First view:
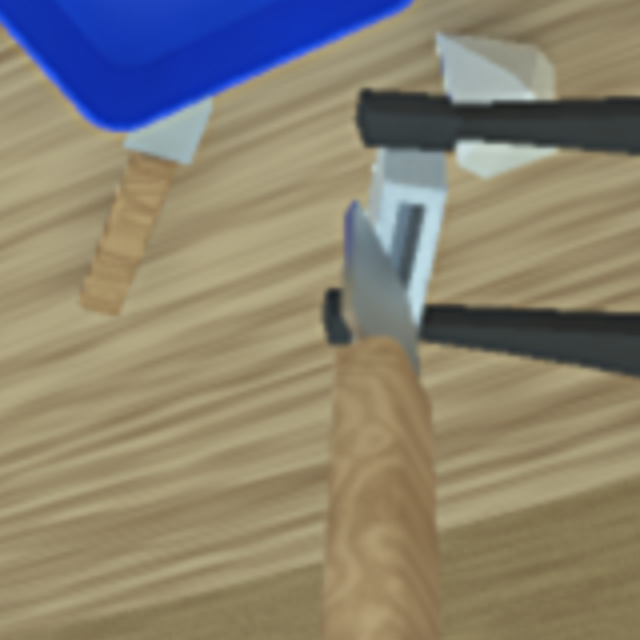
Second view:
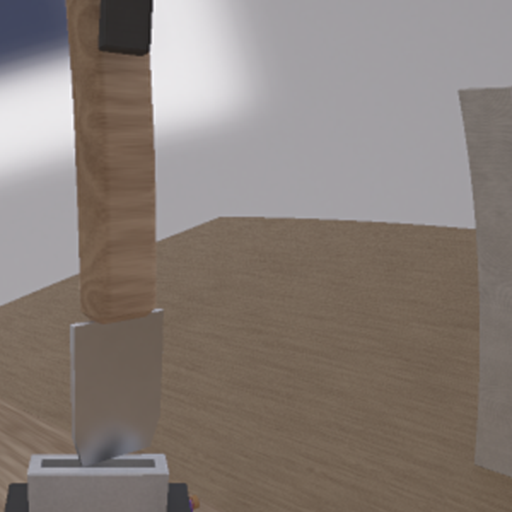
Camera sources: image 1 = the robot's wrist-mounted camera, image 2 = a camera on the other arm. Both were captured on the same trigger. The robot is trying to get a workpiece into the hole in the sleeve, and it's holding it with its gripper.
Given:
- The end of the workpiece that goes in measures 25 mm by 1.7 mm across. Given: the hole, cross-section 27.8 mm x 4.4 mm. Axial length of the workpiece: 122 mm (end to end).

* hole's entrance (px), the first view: (398,275)
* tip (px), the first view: (381,249)
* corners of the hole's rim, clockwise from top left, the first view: (399,201), (426,205), (397,345), (371,341)
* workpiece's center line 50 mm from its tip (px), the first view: (383,443)
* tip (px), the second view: (116,456)
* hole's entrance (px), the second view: (98,463)
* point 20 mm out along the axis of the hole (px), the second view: (97,386)
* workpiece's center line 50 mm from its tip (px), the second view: (118,252)
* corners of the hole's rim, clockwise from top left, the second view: (41,459), (154,458), (155,467), (40,467)
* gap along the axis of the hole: 0.2 mm
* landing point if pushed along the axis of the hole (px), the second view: (116,456)
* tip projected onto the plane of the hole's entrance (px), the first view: (381,248)
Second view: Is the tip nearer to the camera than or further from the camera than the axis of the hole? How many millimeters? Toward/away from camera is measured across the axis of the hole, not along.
further, 3.6 mm
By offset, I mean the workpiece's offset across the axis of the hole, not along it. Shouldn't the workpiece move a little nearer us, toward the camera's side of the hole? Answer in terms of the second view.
Yes
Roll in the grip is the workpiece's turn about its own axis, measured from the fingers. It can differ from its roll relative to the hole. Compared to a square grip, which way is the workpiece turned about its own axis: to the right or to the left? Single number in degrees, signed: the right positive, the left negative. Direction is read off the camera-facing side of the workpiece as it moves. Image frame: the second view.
23
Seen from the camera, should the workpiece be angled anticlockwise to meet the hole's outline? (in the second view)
No
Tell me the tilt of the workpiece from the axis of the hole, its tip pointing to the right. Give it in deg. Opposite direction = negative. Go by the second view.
-1
